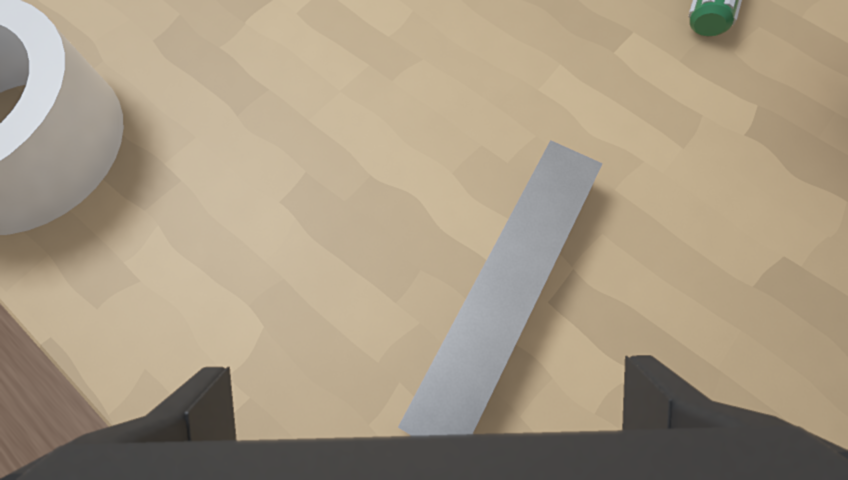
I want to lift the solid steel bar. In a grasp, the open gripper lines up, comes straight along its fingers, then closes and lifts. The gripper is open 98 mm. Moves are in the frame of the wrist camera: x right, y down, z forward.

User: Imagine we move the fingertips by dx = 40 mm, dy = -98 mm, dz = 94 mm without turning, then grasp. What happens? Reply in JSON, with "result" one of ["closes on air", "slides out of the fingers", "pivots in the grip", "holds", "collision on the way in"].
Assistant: {"result": "closes on air"}
